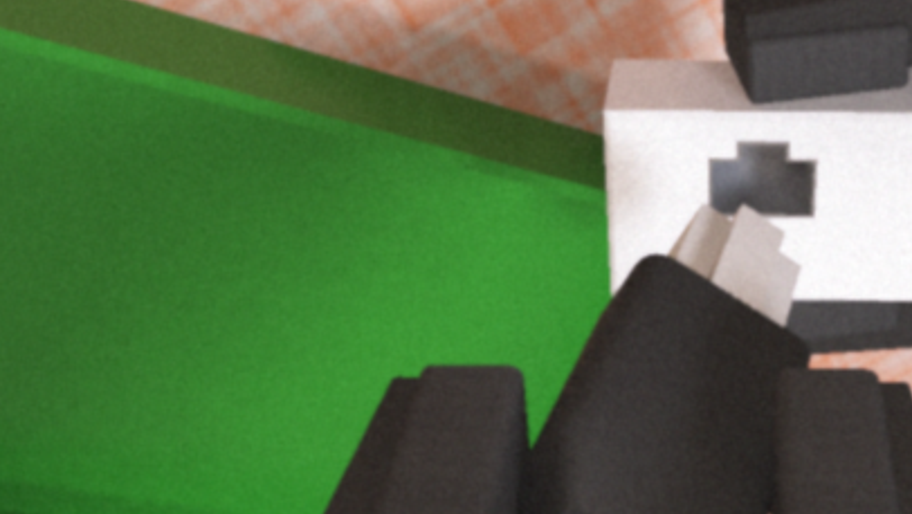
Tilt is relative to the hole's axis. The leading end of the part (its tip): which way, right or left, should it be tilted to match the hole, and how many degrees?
Left, 11°
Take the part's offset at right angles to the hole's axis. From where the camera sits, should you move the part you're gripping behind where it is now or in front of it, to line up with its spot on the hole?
Behind
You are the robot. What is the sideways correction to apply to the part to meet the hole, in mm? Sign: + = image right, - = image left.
+3 mm
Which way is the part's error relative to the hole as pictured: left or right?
Left
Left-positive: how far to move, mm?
-3 mm
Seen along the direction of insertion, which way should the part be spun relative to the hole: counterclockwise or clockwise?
It should be spun counterclockwise.
